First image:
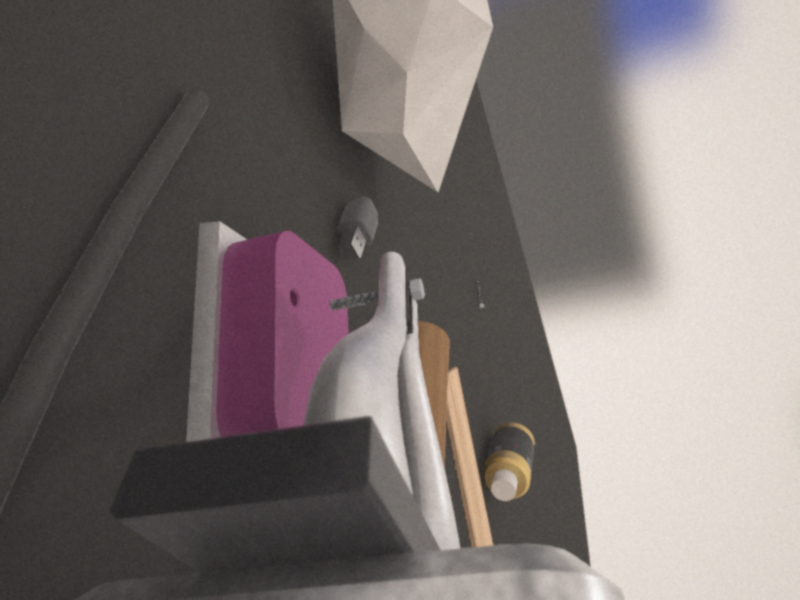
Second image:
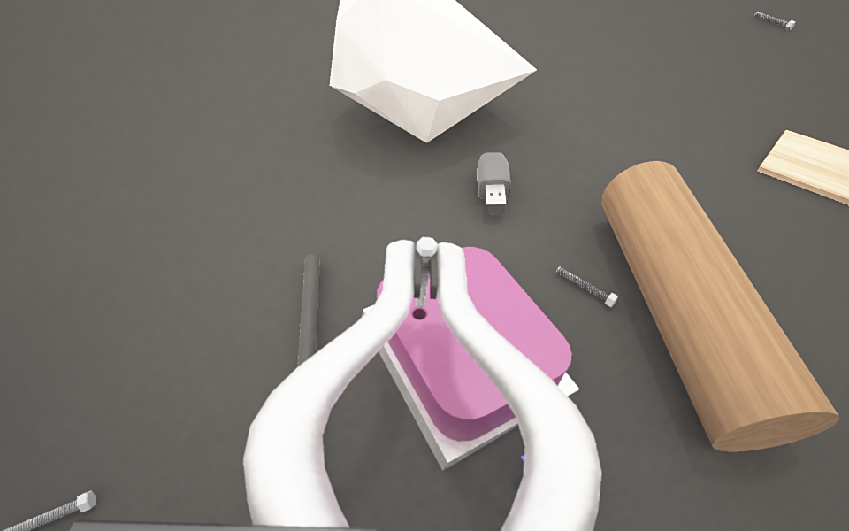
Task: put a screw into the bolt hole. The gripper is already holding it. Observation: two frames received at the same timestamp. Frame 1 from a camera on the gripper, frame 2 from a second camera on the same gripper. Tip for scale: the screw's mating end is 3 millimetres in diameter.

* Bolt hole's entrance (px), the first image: (295, 298)
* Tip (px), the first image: (331, 305)
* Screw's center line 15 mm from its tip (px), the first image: (387, 294)
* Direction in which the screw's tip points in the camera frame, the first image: [-0.97, 0.18, 0.17]
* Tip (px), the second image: (420, 304)
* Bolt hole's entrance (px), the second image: (419, 313)
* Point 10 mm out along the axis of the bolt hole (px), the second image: (420, 293)
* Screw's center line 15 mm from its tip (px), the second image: (424, 267)
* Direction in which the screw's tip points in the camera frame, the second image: [-0.08, 0.72, 0.69]
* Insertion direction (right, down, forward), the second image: [-0.03, 0.66, 0.75]
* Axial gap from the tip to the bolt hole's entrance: 11.7 mm
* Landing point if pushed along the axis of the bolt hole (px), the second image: (419, 326)
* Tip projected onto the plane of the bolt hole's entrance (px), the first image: (290, 312)
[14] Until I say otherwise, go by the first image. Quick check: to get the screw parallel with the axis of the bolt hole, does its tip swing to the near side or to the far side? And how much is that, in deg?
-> 6 deg to the far side
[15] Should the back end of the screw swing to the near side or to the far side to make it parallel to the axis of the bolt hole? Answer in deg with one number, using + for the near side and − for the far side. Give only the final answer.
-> 6
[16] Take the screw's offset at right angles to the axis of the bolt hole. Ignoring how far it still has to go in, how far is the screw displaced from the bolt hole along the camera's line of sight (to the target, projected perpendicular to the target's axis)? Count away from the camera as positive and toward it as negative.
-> -3.9 mm
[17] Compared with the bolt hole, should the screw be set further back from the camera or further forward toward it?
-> Further back
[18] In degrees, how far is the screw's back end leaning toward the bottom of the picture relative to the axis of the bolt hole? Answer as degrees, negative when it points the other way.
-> -1
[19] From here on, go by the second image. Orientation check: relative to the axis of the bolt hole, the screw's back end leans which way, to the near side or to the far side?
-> Far side
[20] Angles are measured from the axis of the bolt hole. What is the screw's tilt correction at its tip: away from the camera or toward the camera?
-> The tip needs 5° away from the camera.
